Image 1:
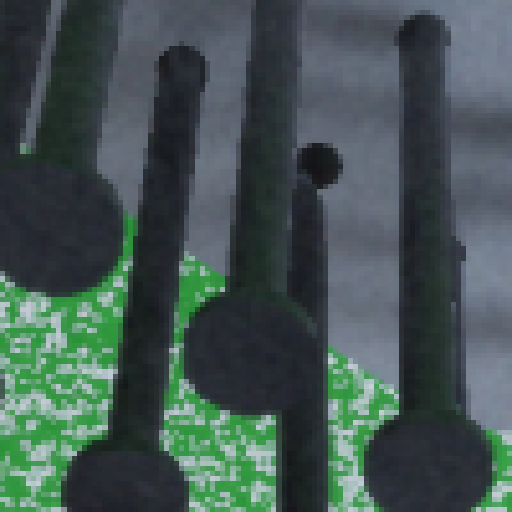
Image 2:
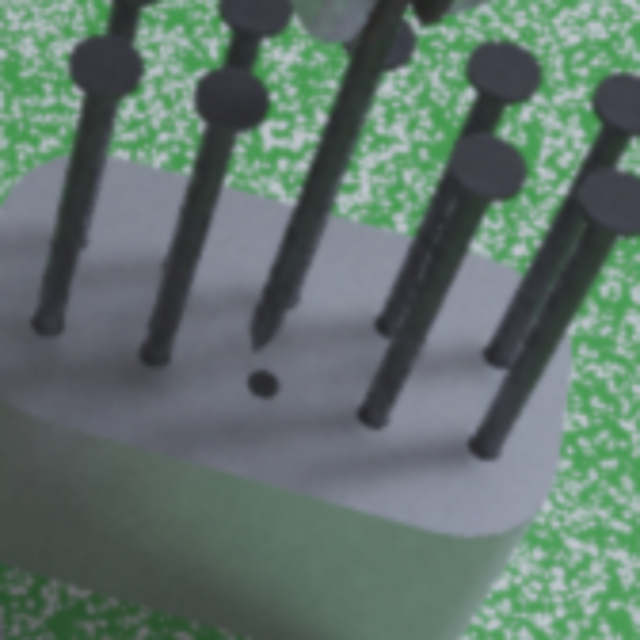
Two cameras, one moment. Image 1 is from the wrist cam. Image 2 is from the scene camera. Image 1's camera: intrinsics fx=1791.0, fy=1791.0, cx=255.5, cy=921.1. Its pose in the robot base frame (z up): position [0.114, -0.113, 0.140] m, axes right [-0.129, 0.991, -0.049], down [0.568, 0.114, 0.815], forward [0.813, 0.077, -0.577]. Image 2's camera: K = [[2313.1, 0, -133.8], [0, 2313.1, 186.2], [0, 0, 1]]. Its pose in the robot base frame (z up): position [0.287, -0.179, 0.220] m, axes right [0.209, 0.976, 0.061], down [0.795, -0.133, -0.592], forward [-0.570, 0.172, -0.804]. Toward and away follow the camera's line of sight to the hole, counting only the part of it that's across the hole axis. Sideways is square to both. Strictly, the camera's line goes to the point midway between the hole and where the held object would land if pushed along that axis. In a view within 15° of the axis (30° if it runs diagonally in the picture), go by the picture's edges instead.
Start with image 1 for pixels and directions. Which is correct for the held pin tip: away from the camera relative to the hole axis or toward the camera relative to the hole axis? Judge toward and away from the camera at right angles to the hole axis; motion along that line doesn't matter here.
toward
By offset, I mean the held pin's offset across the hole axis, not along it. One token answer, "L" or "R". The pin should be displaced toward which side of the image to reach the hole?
R
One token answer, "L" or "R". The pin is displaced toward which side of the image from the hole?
L
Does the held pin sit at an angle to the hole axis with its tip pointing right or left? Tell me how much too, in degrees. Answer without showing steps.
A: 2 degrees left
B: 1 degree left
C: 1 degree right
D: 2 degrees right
A
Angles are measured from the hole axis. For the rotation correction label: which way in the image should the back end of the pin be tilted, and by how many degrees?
Left, 2°
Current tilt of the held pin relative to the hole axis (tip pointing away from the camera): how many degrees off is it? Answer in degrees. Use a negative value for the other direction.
1
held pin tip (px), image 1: [302, 173]
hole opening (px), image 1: [317, 166]
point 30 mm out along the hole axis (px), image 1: [302, 469]
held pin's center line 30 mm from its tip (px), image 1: [303, 477]
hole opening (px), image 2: [263, 384]
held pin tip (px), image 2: [254, 353]
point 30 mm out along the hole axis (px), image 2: [332, 203]
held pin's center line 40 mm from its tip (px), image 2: [359, 80]
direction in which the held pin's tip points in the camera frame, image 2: [-0.09, 0.62, 0.78]
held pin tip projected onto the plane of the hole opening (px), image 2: [247, 372]
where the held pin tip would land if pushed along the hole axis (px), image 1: [304, 142]
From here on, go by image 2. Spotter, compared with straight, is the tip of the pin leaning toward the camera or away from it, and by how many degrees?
Toward the camera, 2°
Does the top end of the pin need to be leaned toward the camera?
Yes
